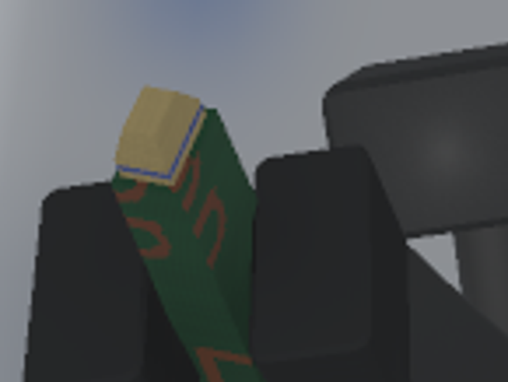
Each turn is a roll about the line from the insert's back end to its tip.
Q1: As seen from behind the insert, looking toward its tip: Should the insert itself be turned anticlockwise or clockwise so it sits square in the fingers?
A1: clockwise
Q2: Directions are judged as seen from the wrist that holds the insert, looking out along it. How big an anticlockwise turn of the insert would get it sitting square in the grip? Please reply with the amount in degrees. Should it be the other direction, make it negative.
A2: -19
